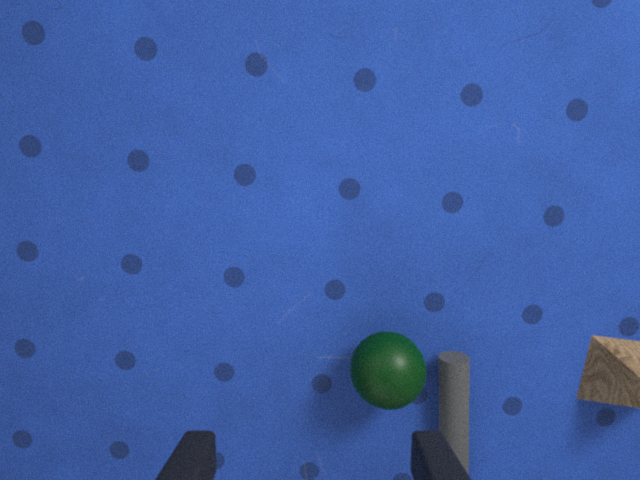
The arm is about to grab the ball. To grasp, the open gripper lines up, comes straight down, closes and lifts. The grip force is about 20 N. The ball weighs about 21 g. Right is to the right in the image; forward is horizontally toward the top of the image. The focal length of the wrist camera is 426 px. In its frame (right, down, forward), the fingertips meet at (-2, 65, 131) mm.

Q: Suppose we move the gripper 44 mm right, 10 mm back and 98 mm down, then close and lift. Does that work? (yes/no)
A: yes

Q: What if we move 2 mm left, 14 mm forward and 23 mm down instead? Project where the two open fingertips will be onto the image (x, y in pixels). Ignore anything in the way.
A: (224, 373) and (392, 373)

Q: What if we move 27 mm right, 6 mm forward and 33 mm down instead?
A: (306, 381) and (462, 381)

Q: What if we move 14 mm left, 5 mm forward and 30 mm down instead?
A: (195, 388) and (356, 388)

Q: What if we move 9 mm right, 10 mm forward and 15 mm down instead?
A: (250, 397) and (427, 397)

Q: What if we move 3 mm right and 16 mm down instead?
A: (235, 422) and (409, 422)

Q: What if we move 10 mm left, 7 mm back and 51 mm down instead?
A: (221, 390) and (361, 390)

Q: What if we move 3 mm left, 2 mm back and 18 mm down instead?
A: (219, 424) and (390, 424)
